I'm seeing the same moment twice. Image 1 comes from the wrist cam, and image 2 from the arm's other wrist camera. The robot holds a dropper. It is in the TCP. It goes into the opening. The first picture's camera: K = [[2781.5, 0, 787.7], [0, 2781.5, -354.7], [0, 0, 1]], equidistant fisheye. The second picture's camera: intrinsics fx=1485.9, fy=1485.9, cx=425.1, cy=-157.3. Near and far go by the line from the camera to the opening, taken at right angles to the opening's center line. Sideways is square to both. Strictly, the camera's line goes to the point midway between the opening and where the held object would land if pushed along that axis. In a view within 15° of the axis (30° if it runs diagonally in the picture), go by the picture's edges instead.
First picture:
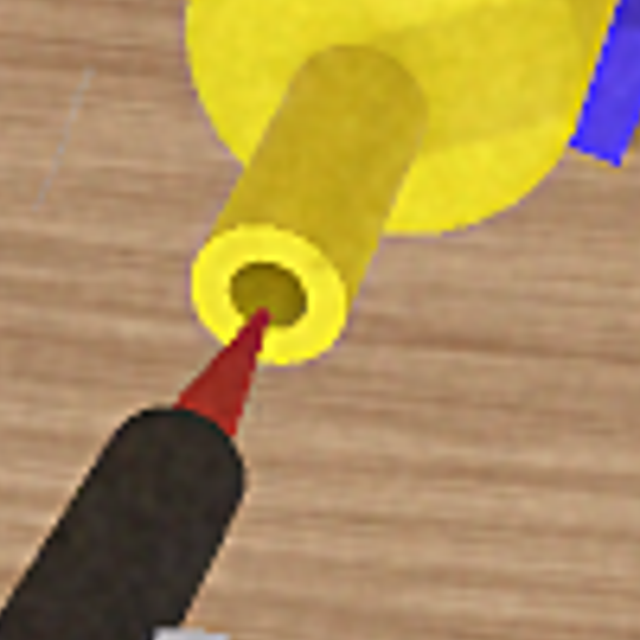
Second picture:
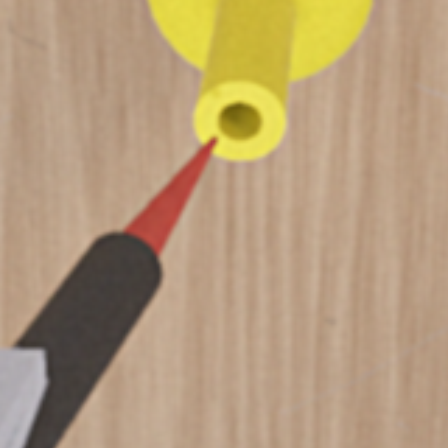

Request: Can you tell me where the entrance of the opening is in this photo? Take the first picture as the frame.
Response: (268, 296)

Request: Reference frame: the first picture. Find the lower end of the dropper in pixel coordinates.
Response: (262, 315)

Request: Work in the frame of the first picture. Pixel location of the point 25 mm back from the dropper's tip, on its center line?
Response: (196, 434)

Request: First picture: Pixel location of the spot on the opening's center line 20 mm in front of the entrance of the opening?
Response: (200, 438)

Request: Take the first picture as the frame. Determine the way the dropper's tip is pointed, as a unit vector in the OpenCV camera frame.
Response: [0.00, -0.09, 1.00]

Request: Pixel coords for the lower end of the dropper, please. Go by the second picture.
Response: (214, 139)

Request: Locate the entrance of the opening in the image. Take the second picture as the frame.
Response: (239, 121)

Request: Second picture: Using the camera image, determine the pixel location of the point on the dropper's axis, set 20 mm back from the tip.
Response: (161, 214)

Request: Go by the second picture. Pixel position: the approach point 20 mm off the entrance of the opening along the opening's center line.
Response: (227, 205)

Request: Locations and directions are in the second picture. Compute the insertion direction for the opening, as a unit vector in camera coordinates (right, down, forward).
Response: [-0.04, -0.36, 0.93]

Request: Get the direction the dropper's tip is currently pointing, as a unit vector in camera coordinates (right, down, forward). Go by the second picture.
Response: [0.19, -0.27, 0.94]

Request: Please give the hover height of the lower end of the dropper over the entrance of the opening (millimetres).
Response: 7.1

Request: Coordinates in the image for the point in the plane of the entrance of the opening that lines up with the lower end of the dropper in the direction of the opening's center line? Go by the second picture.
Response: (219, 111)

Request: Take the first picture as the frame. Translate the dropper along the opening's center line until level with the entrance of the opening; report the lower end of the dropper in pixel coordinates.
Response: (285, 267)

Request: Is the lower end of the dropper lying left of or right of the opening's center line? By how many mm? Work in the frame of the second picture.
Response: 3.0 mm left

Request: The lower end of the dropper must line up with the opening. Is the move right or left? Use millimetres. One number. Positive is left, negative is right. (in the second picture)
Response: -3.0

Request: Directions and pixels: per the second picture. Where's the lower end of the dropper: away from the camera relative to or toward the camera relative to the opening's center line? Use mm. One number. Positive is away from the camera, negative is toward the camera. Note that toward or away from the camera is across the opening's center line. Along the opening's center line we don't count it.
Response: -1.2

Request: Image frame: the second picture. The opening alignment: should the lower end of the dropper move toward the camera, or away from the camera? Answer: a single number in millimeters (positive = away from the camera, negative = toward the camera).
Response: 1.2

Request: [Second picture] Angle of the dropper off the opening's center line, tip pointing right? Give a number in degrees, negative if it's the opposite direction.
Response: 14

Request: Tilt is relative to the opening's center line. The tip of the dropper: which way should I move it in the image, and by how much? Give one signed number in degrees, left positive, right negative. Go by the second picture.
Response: 14°

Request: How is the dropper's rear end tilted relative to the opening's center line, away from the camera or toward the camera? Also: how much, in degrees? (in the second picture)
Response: 2 degrees toward

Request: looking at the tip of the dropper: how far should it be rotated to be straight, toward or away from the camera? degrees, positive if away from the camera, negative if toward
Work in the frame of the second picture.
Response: -2°

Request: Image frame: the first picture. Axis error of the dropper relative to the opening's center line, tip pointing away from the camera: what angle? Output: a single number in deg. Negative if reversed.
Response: 14

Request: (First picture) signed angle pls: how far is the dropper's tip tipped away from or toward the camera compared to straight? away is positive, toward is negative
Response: +14°
